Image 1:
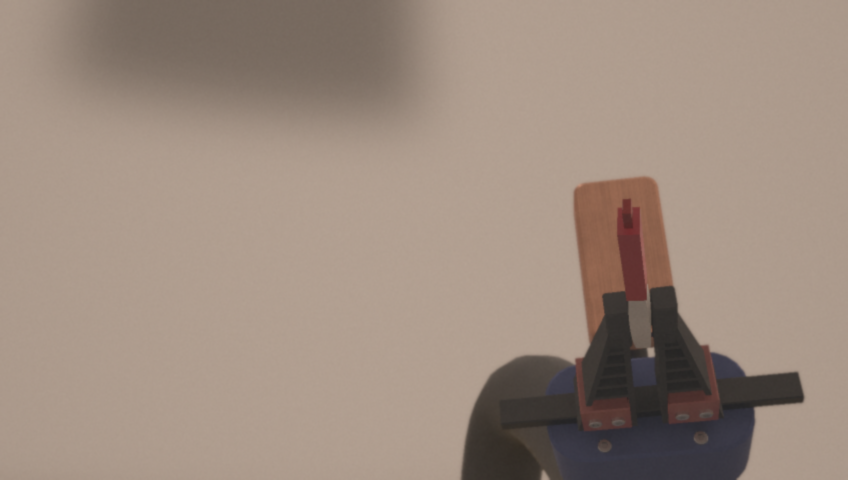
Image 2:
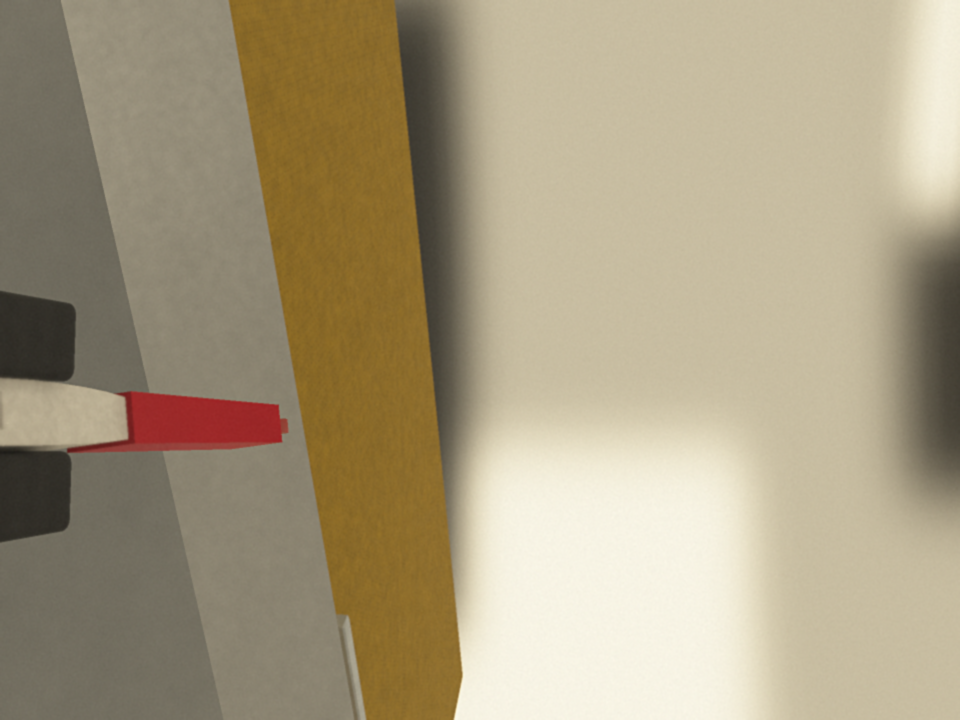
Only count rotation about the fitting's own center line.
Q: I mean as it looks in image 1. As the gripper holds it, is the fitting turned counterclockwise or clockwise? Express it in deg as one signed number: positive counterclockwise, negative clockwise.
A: -8
